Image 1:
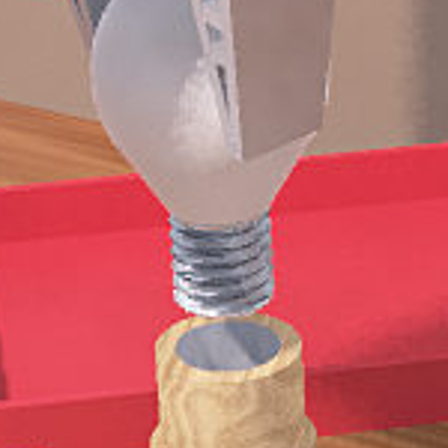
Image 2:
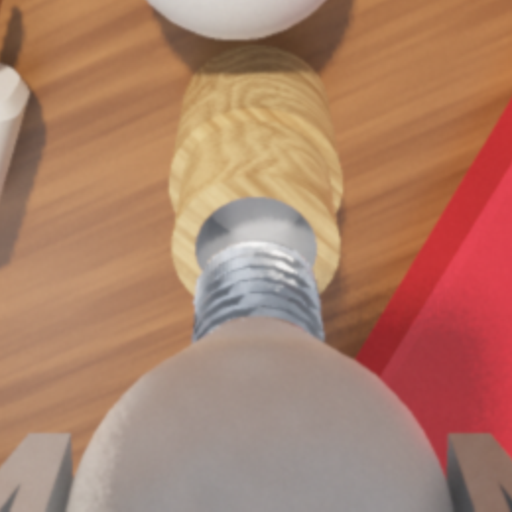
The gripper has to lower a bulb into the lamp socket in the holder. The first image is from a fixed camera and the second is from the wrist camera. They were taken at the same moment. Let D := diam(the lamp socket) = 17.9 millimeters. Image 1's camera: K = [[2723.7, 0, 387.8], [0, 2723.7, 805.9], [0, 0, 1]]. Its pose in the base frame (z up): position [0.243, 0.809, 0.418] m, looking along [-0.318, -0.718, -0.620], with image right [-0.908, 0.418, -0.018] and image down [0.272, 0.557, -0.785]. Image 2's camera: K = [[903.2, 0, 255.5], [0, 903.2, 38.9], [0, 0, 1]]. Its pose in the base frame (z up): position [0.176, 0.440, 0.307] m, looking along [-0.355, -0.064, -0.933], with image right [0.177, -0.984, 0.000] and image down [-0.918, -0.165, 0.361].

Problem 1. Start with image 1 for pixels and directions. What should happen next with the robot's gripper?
It's lined up and straight, so push it straight in.

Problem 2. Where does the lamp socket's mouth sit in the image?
[228, 346]

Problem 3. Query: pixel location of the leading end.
[224, 296]

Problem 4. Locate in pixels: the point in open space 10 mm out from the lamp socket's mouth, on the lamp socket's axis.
[225, 292]

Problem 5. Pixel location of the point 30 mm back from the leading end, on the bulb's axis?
[213, 126]

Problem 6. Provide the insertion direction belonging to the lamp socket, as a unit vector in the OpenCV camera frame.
[0.02, 0.78, 0.62]

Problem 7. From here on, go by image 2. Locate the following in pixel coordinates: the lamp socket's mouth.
[256, 249]

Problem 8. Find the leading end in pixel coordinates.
[257, 288]

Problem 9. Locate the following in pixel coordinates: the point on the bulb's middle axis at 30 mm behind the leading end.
[258, 463]

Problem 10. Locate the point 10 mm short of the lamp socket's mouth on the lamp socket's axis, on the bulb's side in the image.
[256, 292]

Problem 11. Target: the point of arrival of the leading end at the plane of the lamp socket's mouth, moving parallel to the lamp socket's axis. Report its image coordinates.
[257, 249]

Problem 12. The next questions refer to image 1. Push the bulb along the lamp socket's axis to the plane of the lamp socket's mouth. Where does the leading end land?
[227, 345]
